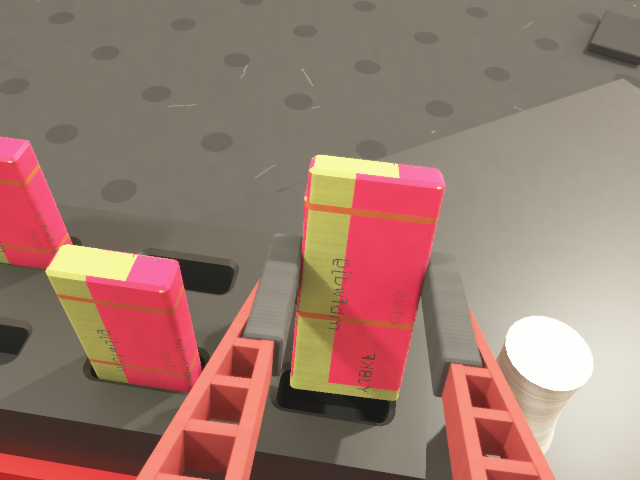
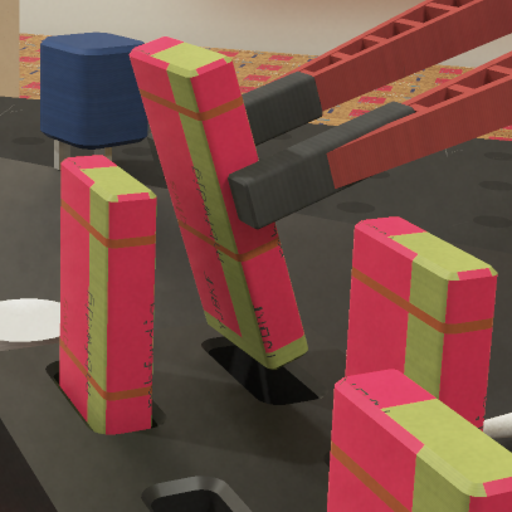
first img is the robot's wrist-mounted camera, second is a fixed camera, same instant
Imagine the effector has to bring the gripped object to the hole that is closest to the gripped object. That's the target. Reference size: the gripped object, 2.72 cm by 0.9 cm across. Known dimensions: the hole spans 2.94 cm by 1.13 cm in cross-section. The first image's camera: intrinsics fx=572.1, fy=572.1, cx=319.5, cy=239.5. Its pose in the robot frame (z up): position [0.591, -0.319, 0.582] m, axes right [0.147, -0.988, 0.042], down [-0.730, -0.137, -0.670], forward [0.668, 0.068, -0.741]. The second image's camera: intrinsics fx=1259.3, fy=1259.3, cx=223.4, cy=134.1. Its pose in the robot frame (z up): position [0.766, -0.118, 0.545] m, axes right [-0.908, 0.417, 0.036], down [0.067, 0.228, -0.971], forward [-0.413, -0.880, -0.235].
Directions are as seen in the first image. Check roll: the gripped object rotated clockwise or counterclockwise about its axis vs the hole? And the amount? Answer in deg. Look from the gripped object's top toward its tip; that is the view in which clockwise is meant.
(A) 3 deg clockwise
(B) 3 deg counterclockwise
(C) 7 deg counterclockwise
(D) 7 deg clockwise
B
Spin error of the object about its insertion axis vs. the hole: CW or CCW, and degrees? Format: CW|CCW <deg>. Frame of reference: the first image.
CCW 3
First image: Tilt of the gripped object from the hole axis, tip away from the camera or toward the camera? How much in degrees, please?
Toward, 18 deg
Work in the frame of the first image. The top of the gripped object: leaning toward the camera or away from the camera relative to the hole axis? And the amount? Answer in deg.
Away, 18 deg
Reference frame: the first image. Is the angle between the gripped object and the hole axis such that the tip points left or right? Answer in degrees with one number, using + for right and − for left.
0
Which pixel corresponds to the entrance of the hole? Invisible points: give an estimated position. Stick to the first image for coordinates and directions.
[333, 392]
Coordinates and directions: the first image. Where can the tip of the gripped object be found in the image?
[343, 384]
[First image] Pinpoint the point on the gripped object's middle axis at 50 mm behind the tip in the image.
[370, 210]
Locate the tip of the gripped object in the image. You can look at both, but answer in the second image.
[257, 339]
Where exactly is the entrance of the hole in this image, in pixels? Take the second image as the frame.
[262, 367]
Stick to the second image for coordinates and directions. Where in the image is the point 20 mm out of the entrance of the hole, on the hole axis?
[266, 268]
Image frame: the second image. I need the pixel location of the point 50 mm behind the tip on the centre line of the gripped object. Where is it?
[191, 101]
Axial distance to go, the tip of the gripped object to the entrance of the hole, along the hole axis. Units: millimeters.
4.9 mm
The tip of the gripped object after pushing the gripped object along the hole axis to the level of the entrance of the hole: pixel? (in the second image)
[256, 362]
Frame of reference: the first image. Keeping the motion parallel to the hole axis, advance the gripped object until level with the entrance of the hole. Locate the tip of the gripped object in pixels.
[342, 393]
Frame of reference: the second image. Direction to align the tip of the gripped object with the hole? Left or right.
Right
